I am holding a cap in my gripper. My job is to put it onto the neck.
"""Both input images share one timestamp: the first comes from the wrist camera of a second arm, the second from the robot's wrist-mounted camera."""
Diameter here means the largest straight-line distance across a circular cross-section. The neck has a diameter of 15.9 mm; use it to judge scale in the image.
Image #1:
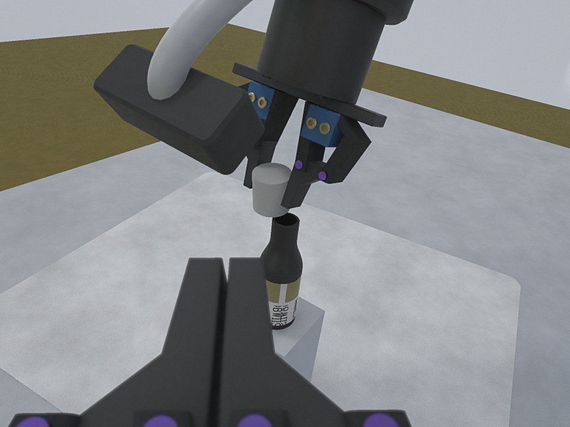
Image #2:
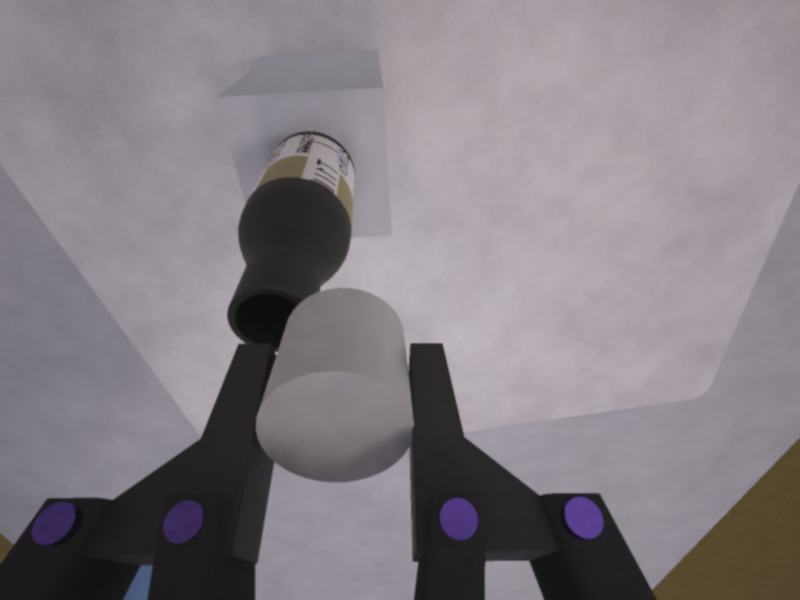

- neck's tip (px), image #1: (286, 219)
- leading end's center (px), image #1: (271, 205)
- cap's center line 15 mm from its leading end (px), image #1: (272, 184)
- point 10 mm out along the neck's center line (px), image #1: (287, 204)
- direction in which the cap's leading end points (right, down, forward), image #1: [-0.03, 0.79, 0.62]
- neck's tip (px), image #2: (271, 322)
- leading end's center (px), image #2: (345, 338)
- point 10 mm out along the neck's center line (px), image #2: (260, 360)
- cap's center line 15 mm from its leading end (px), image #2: (340, 393)
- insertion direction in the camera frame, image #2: [-0.06, -0.60, 0.80]
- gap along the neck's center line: 1.3 mm
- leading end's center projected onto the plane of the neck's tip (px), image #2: (345, 333)
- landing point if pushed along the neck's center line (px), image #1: (271, 207)
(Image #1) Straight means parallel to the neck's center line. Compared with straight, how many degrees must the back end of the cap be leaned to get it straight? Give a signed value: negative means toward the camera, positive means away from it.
+6°
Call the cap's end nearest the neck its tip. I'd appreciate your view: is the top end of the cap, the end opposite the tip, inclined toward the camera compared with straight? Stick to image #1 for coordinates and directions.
Yes
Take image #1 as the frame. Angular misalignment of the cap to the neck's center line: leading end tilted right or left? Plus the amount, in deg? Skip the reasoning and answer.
3° right
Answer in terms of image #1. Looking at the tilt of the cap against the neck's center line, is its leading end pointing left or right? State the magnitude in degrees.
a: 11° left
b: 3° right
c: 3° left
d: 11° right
b
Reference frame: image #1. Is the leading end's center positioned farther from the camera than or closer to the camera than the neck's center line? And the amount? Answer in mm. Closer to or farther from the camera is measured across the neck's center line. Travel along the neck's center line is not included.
10.6 mm farther
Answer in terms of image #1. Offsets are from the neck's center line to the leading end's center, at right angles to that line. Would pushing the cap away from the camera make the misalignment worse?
Yes
